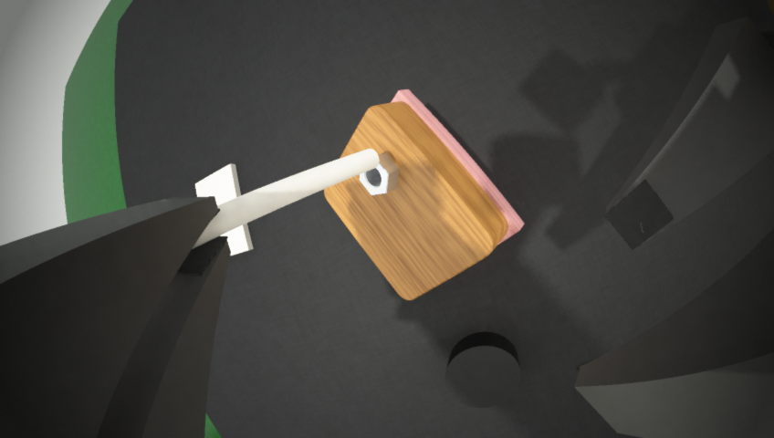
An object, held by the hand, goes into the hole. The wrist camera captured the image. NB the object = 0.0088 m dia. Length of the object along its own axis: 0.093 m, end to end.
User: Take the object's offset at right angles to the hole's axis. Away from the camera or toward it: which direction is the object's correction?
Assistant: Away from the camera.
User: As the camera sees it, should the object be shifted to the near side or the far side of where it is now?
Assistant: the far side
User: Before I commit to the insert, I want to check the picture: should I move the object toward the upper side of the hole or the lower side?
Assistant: Move it toward the lower side in the picture.
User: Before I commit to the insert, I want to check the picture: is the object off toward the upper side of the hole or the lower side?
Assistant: It's off toward the upper side in the picture.
